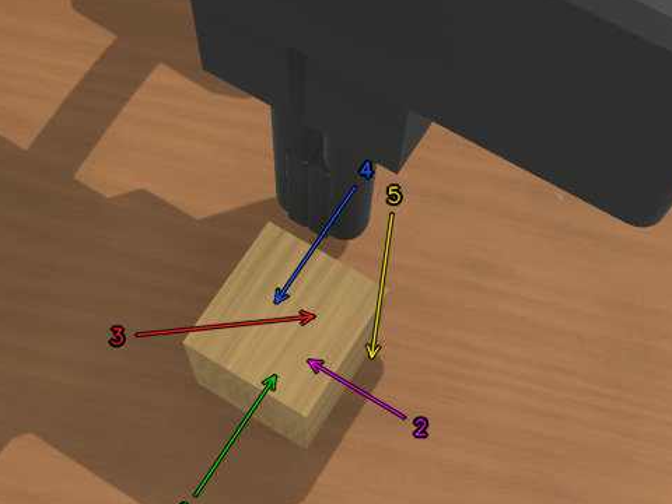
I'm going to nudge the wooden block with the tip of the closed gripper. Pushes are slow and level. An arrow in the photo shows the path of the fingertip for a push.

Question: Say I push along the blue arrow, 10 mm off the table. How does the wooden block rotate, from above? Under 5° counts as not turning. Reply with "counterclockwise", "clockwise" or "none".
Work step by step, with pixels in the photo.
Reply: The push goes from (355, 186) to (276, 301).
In the photo, it goes mostly down.
The center of mass is at (288, 338). Projected to the push's height, it's at (288, 347).
The push's line passes left of the center of mass.
Pushing down, left of the center of mass, turns it counterclockwise.
Answer: counterclockwise
